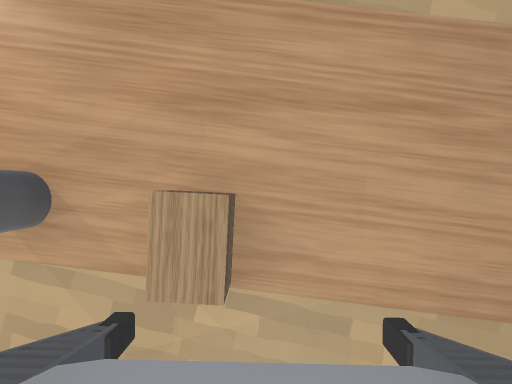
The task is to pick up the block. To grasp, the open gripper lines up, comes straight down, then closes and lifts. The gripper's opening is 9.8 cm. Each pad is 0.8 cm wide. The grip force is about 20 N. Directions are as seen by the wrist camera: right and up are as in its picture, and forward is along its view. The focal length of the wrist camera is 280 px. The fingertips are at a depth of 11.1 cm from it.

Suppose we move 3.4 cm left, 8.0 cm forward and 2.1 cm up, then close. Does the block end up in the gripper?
Yes
